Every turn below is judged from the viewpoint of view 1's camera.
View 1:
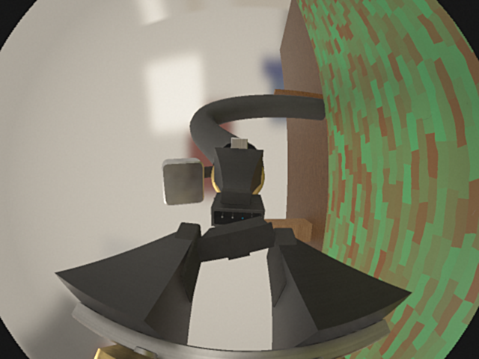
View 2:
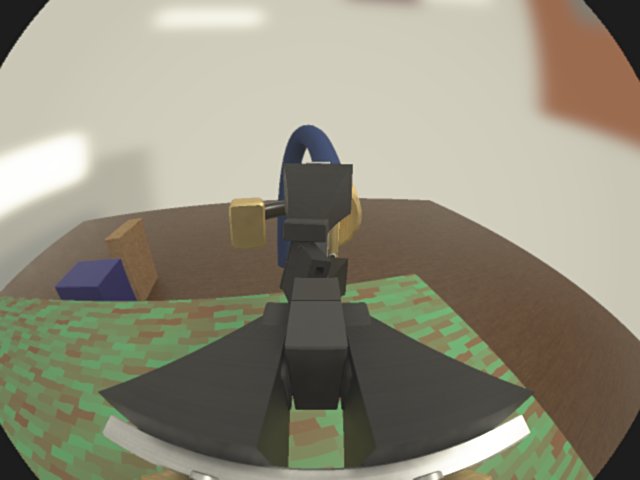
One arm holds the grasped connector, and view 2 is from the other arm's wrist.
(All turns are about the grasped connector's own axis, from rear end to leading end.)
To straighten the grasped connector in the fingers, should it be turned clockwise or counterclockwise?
Clockwise
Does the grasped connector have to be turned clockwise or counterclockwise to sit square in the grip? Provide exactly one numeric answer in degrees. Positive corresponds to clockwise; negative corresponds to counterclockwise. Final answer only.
+17
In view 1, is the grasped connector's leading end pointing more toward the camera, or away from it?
Away
